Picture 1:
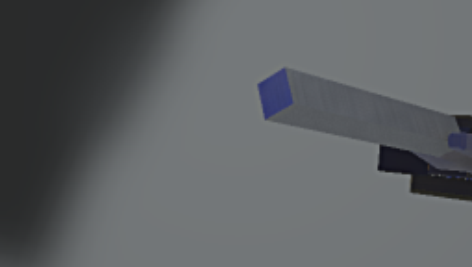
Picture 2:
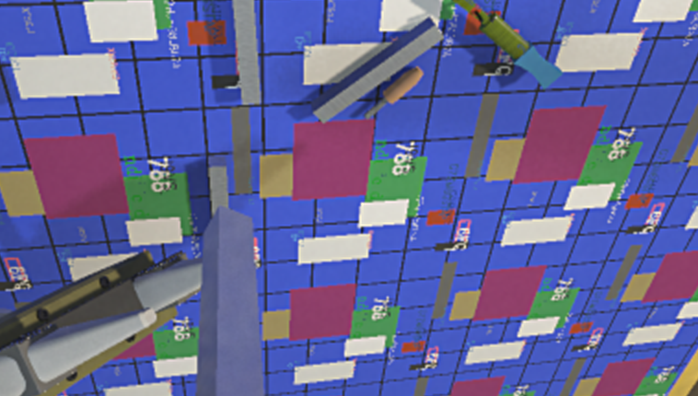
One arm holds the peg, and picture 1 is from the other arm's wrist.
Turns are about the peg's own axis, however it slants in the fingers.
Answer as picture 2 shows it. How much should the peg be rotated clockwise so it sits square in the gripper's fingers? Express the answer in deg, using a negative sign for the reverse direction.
-25.6
